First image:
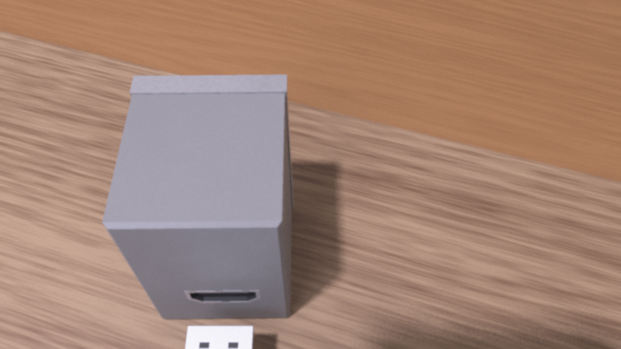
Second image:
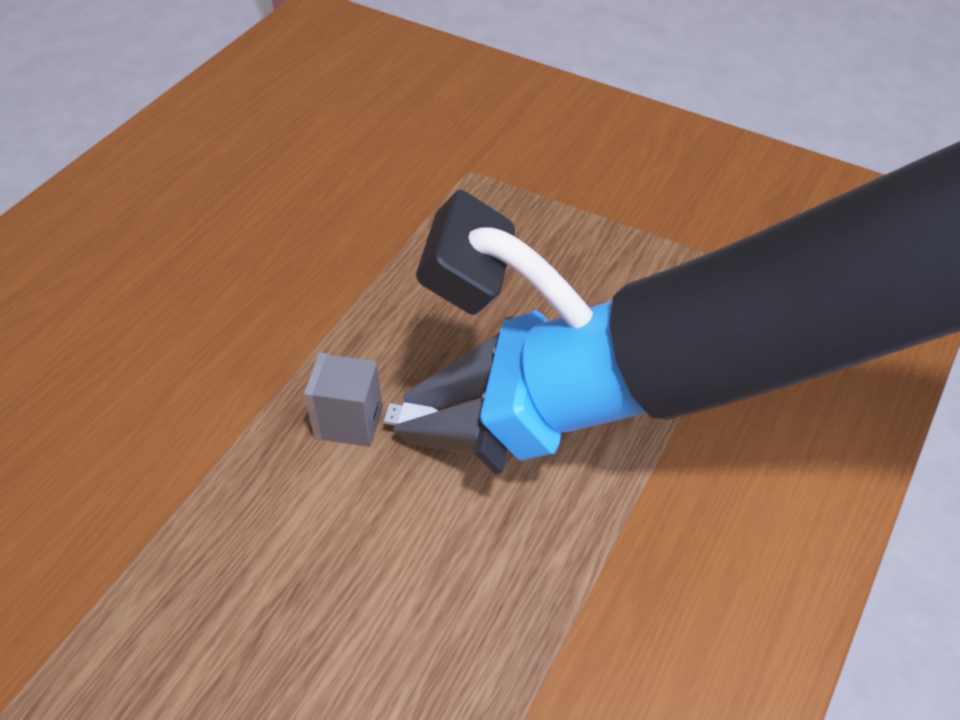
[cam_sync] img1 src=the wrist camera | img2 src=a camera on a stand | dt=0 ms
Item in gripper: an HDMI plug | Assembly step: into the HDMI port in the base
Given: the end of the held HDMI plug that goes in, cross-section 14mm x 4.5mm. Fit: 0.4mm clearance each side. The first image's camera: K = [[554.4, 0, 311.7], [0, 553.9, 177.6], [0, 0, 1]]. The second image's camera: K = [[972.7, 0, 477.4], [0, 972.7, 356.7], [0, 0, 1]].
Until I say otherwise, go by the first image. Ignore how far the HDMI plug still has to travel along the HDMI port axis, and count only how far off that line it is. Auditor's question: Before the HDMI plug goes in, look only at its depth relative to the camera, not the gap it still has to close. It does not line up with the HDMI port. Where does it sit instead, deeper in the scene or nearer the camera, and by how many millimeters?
Deeper in the scene, 1 mm
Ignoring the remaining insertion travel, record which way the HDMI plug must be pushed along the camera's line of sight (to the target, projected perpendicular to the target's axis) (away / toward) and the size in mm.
Toward, 1 mm
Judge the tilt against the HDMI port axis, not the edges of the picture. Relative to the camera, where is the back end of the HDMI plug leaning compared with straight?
Away from the camera
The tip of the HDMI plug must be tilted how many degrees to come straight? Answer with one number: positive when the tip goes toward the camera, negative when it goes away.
-2.8°
